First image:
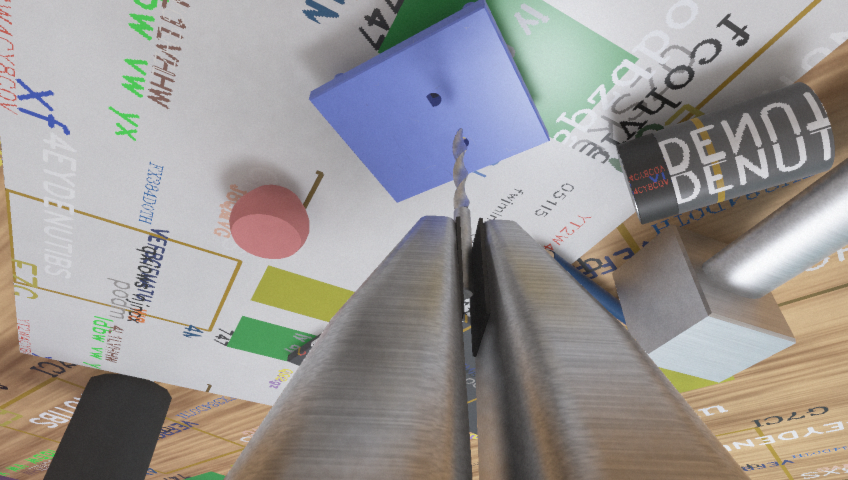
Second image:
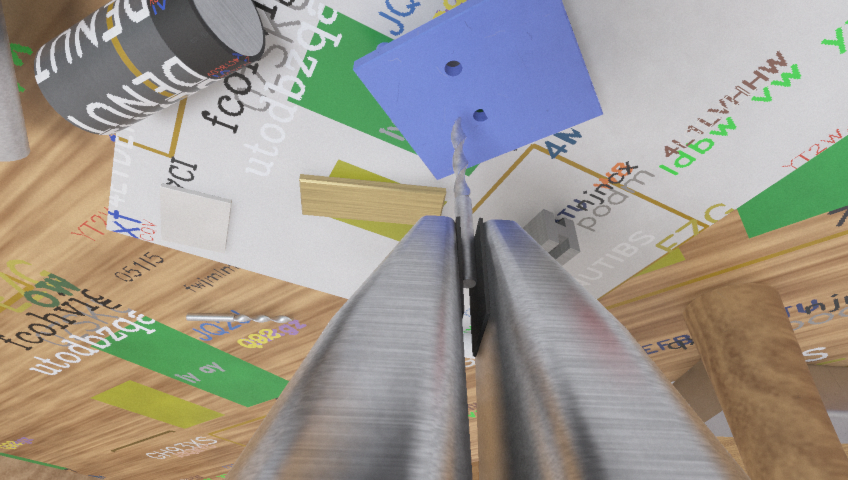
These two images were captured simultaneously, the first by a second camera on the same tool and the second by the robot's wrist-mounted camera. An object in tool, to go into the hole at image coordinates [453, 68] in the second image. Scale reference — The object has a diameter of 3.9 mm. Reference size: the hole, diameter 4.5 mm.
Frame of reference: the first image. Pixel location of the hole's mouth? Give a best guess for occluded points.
[461, 143]
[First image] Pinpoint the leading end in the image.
[459, 133]
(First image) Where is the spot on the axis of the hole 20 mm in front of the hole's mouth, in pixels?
[463, 190]
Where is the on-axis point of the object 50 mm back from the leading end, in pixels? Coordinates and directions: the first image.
[464, 290]
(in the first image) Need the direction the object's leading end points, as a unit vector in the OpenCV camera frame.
[0.02, -0.77, 0.64]
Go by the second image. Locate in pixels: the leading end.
[457, 122]
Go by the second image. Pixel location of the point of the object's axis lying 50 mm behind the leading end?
[467, 279]
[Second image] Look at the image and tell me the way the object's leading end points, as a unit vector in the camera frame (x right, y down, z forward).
[0.00, -0.77, 0.64]
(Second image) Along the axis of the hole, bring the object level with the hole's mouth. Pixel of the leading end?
[456, 101]
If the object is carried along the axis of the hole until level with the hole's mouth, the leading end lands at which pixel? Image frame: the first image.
[458, 113]
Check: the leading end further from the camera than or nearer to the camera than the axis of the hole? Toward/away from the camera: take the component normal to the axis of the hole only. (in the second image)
further
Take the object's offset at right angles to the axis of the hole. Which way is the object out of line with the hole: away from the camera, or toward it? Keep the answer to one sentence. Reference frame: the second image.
It is out of line away from the camera.
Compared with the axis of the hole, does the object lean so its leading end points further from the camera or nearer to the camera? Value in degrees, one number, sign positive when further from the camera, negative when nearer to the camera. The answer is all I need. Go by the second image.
+1
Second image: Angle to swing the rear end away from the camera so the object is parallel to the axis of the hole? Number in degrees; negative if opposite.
+1
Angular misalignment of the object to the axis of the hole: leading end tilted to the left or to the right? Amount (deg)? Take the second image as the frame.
left, 1 degree
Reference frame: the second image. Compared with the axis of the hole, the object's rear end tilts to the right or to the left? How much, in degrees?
right, 1 degree
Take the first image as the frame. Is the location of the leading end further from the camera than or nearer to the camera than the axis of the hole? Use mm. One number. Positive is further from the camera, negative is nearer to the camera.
-10.2
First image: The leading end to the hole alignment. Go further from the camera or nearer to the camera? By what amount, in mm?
further, 10.2 mm
